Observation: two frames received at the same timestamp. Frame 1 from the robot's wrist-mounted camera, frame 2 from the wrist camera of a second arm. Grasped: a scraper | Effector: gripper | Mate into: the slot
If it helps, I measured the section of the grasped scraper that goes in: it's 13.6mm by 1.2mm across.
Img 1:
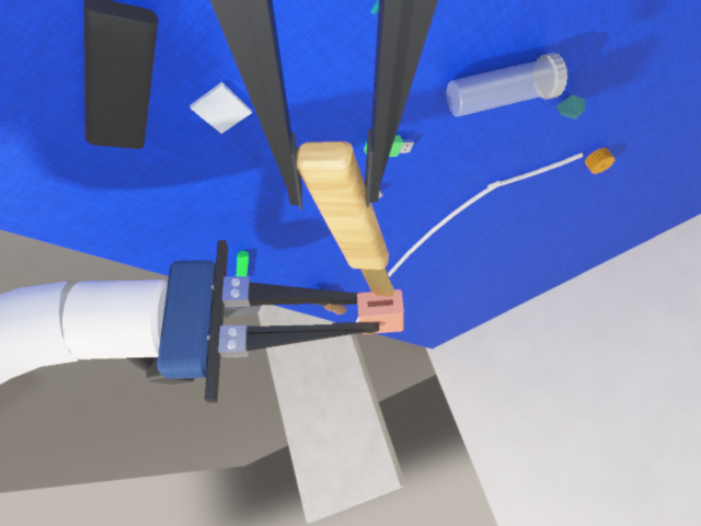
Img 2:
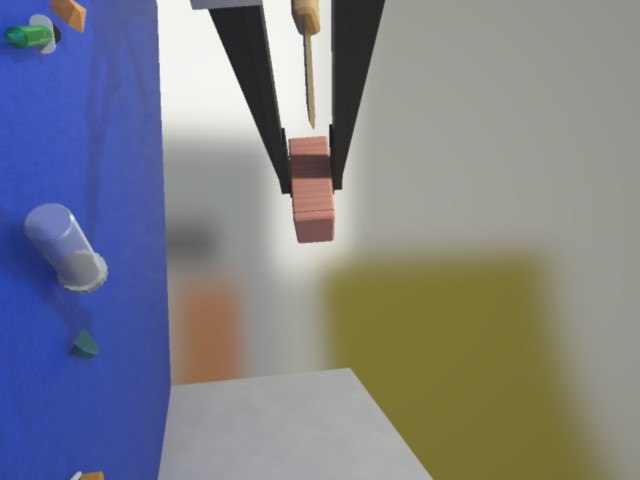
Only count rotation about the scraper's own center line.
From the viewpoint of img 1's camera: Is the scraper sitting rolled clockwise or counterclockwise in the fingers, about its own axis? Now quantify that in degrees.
Clockwise, 11 deg
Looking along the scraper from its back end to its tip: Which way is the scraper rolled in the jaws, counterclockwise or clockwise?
Clockwise
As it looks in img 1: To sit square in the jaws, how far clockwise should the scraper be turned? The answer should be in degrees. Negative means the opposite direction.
-11
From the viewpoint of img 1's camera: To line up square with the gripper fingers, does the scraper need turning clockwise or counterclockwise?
Counterclockwise
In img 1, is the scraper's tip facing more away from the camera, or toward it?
Away
